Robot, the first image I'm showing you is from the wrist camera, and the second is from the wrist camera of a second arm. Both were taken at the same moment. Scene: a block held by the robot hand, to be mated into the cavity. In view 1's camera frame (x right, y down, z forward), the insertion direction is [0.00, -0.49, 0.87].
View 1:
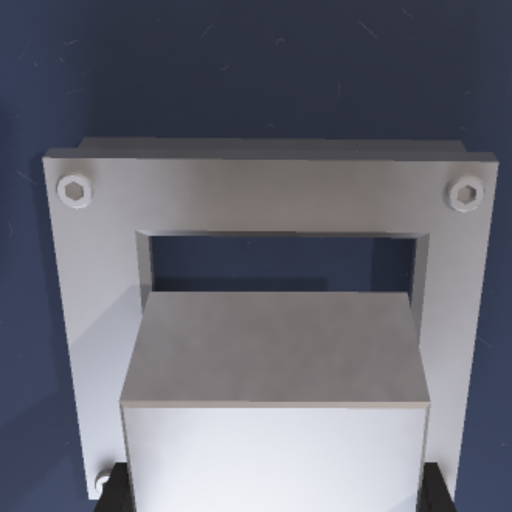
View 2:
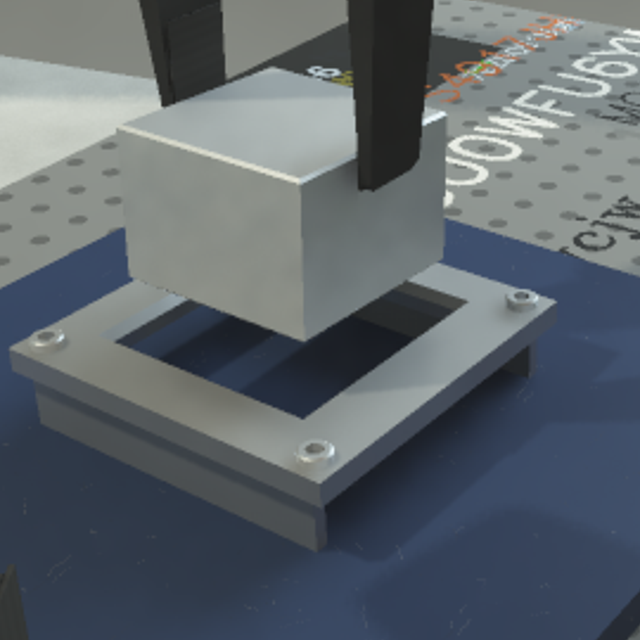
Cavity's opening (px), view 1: [281, 356]
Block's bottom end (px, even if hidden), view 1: [279, 392]
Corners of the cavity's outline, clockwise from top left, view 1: [146, 240], [418, 242], [399, 457], [163, 455]
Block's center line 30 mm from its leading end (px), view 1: [276, 503]
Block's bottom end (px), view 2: [289, 269]
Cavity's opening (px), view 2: [286, 317]
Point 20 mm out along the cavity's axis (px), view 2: [280, 232]
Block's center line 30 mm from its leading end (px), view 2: [285, 132]
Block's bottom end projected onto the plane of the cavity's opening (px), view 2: [292, 315]
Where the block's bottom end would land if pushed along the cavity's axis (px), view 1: [279, 362]
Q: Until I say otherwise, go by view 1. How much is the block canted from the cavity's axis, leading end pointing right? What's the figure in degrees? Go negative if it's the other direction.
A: 0
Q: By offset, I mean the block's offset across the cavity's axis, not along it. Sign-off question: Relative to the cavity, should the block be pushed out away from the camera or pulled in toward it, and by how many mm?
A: In toward the camera, 1.4 mm
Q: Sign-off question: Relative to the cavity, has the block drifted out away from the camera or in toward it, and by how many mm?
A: Out away from the camera, 1.4 mm
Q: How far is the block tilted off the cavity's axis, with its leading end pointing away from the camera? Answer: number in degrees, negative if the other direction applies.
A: -3
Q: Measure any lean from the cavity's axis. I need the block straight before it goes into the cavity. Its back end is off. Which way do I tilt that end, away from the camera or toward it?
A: Toward the camera.
